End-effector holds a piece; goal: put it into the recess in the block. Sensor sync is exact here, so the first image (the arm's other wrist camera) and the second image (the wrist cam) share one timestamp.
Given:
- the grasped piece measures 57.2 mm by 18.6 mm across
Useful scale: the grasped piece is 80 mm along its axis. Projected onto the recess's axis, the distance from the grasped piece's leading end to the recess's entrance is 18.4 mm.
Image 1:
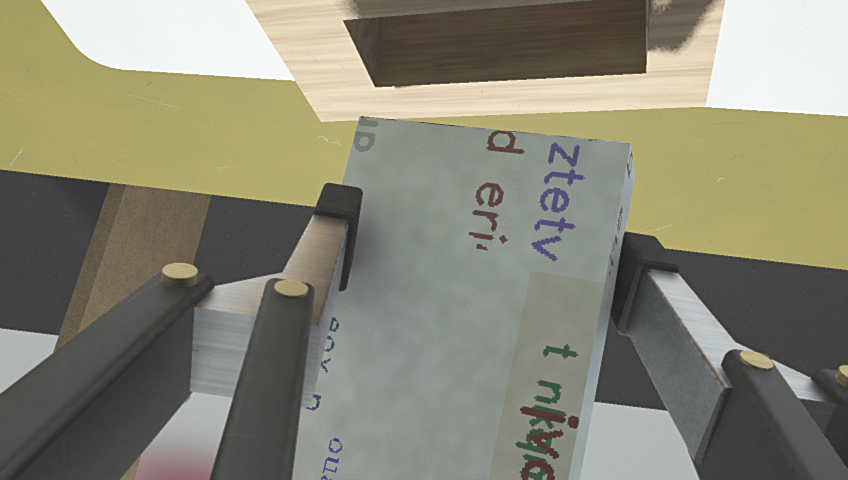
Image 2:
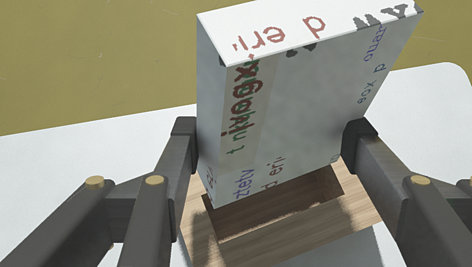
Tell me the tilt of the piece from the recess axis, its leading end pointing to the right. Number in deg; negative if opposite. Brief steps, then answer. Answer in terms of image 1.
Leading end at (496, 144)
50 mm back along its center line: (444, 376)
If it were straight, that would be at (475, 374)
The difference has a component of 31.3 px to the left
At about 5.18 px/mm, that's 31.3 / 5.18 = 6.0 mm
Its back end leans asin(6.0 / 50) = 7° that way, so its leading end points to the right
Answer: +7
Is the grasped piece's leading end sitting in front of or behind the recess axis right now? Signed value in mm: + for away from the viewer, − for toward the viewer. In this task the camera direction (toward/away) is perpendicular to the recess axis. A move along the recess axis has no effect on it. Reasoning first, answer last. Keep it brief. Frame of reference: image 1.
Leading end at (496, 144), recess at (496, 47)
Gap along the axis ≈ 18.4 mm
Pushed straight in, it lands at (502, 74)
Its miss has a component of 27.0 px away from the viewer
Scale that way ≈ 2.95 px/mm
Offset = 27.0 / 2.95 = 9.2 mm
Answer: +9.2
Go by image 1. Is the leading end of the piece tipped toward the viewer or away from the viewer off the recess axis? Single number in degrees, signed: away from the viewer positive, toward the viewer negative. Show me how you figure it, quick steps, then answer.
If it were straight, the piece would be seen about 58° from end-on
It's seen about 71° from end-on
Its back end leans 71 - 58 = 13° away from the viewer, so its leading end points toward the viewer
Answer: -13
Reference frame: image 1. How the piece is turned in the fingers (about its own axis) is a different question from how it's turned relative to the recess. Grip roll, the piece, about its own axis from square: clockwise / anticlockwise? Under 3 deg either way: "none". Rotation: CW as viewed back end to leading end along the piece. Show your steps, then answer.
Across its leading end, its midline runs from (375, 131) to (633, 159)
Square in the fingers, that would run from (365, 111) to (623, 176)
So it's rolled about 24° anticlockwise
Answer: Anticlockwise
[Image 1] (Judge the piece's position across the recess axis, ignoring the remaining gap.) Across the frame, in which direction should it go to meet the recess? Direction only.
left
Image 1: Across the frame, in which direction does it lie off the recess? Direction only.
right
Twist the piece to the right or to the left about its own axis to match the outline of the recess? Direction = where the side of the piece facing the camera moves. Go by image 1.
Right
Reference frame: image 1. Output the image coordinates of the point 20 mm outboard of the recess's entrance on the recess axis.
(488, 126)
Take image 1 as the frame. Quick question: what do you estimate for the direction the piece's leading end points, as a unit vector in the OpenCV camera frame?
[0.22, -0.96, 0.17]
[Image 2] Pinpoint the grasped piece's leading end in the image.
(268, 166)
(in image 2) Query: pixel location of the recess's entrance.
(272, 194)
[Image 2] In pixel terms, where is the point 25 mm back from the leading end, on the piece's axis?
(278, 133)
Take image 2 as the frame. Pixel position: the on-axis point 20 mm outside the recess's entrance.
(277, 185)
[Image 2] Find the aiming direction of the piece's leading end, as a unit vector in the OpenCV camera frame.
[-0.08, 0.55, 0.83]
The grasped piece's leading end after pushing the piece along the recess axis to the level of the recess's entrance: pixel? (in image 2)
(265, 176)
